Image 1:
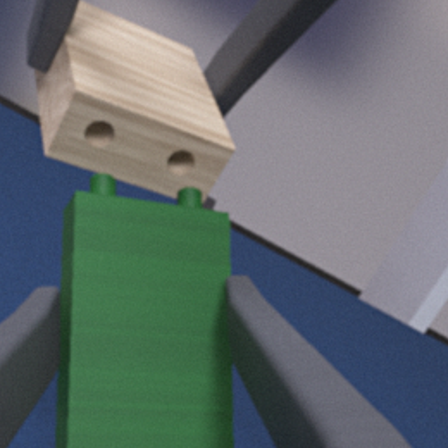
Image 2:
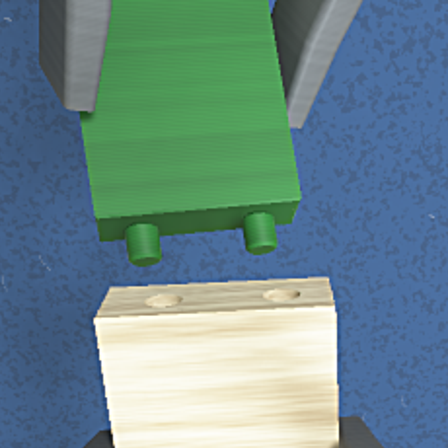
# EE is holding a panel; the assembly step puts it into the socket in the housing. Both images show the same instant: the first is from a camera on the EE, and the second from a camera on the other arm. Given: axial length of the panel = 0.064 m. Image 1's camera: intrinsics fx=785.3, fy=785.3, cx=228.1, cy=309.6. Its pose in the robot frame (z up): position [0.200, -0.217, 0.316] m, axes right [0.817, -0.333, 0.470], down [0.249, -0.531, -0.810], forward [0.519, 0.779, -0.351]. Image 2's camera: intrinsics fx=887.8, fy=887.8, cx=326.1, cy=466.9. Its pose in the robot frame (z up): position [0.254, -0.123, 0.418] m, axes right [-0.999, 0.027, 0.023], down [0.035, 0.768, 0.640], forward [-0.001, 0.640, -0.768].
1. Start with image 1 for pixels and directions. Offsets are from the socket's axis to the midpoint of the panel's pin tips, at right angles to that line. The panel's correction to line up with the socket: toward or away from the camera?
Toward
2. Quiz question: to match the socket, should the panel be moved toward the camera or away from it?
Toward it
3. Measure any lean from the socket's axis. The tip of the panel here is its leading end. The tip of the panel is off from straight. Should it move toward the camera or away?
away
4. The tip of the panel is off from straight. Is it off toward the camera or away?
toward
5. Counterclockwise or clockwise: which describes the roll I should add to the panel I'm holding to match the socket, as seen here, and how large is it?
Clockwise, 10°.
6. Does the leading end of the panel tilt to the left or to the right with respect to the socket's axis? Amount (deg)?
Right, 15°
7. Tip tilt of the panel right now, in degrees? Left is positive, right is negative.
-15°
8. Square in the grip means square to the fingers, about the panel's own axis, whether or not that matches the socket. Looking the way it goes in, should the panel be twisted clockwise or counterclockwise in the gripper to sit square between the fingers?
It should be twisted counterclockwise in the gripper.
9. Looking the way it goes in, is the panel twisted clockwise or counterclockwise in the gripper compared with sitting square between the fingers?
It's twisted clockwise in the gripper.
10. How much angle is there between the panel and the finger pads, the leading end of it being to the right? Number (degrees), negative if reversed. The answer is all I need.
+3
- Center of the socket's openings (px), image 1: (141, 148)
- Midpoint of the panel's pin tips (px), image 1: (147, 184)
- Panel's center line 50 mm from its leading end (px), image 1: (145, 390)
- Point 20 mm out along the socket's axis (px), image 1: (155, 196)
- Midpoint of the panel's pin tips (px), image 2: (204, 256)
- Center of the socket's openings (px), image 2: (222, 297)
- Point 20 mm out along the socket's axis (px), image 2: (212, 186)
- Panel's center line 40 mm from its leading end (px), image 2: (172, 53)
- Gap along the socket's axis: 0.66 cm
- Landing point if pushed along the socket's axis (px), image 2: (208, 290)
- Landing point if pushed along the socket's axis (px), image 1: (143, 169)
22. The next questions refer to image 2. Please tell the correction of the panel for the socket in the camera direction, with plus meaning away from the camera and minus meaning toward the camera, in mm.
-5.3 mm
